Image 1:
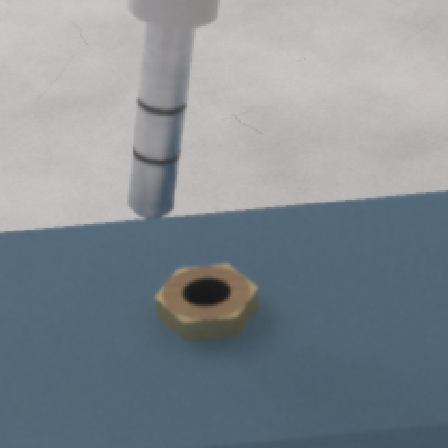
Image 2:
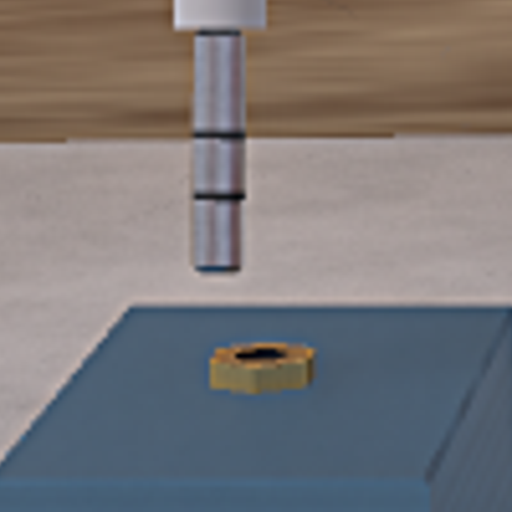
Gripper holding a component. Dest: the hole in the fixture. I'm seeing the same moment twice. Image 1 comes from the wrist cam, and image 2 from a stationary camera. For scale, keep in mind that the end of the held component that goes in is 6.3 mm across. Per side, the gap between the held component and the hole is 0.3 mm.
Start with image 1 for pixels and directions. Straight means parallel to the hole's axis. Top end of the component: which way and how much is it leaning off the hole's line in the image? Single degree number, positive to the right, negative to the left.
10°

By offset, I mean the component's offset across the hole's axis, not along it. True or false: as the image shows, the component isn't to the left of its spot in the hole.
False

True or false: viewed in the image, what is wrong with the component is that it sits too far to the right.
False

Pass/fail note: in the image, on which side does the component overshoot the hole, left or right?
Left

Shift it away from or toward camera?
Toward

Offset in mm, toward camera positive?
-3.8 mm

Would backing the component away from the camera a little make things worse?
Yes
